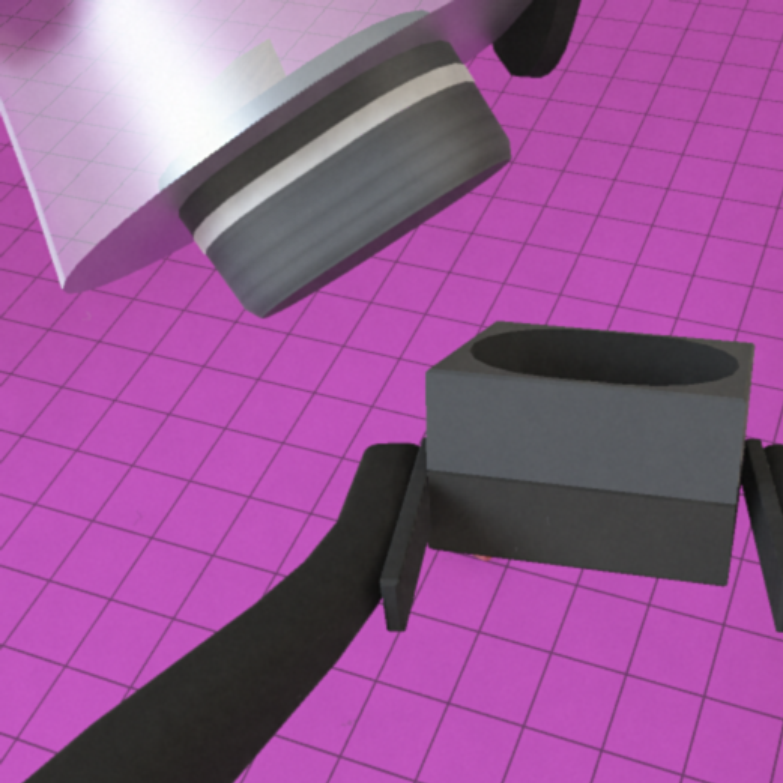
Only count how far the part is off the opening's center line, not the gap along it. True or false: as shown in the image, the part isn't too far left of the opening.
False
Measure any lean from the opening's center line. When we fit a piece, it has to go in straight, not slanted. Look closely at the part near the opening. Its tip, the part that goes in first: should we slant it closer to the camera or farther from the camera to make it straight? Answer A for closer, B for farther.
B
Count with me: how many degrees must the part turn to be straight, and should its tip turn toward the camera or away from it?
7 degrees, away from the camera.
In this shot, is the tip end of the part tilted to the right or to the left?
It's tilted to the right.
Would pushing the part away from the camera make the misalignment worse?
No
